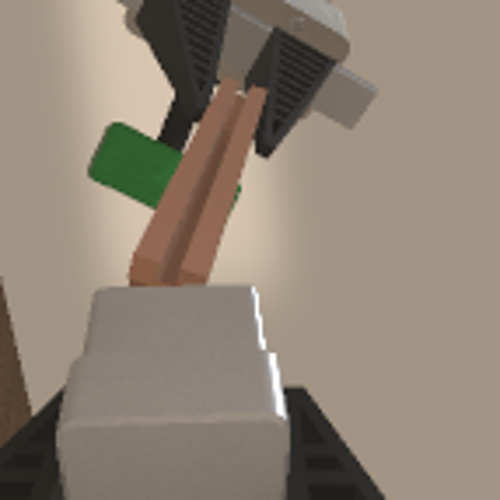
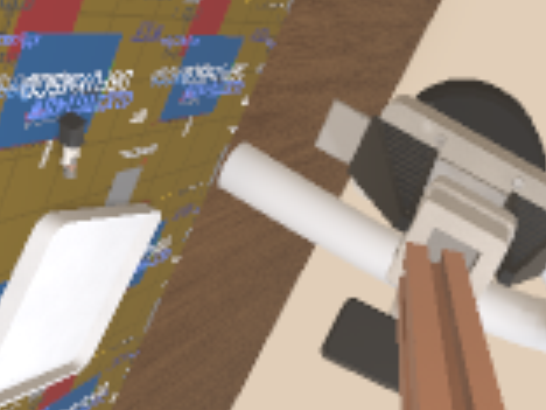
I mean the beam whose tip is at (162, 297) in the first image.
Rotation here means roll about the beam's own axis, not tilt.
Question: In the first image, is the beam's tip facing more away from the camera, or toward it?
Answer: Toward

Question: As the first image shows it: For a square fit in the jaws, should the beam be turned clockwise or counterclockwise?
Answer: Clockwise
